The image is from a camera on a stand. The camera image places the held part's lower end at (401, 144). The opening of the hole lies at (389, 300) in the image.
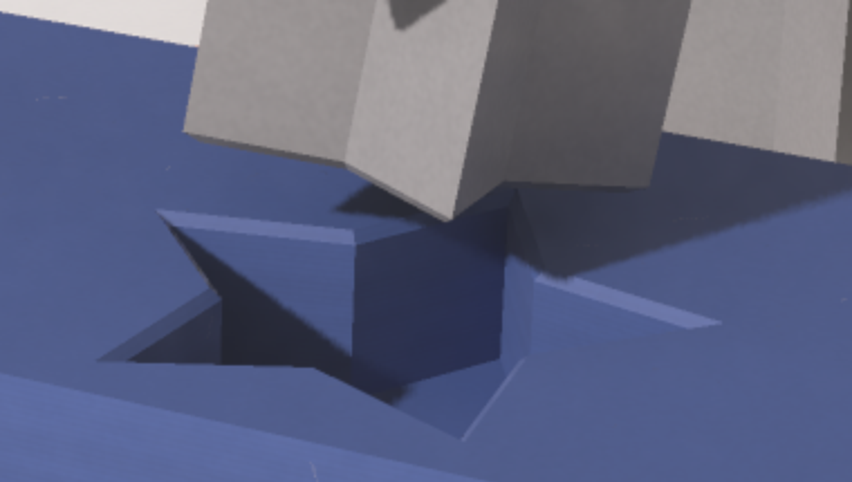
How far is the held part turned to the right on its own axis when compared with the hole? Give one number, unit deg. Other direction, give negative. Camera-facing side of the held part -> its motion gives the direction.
-2

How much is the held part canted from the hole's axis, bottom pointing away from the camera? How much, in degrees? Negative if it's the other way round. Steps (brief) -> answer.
Bottom at (401, 144)
10 mm back along its center line: (423, 37)
If it were straight, that would be at (405, 38)
The difference has a component of 3.2 px further from the camera
At about 4.0 px/mm, that's 3.2 / 4.0 = 0.8 mm
Its back end leans asin(0.8 / 10) = 5° that way, so its bottom points nearer to the camera
Answer: -5

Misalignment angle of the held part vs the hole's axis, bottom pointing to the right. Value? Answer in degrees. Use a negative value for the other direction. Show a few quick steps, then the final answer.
Bottom at (401, 144)
10 mm back along its center line: (423, 37)
If it were straight, that would be at (405, 38)
The difference has a component of 17.9 px to the right
At about 11.47 px/mm, that's 17.9 / 11.47 = 1.6 mm
Its back end leans asin(1.6 / 10) = 9° that way, so its bottom points to the left
Answer: -9

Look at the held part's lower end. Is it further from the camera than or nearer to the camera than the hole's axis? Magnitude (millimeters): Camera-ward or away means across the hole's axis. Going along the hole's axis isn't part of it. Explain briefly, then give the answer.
Bottom at (401, 144), hole at (389, 300)
Gap along the axis ≈ 6.9 mm
Pushed straight in, it lands at (398, 216)
Its miss has a component of 83.7 px further from the camera
Scale that way ≈ 4.52 px/mm
Offset = 83.7 / 4.52 = 18.5 mm
Answer: further, 18.5 mm
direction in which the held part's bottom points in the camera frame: [-0.15, 0.91, 0.39]
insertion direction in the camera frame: [0.01, 0.89, 0.45]
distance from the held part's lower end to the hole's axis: 18.5 mm
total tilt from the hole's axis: 10 degrees
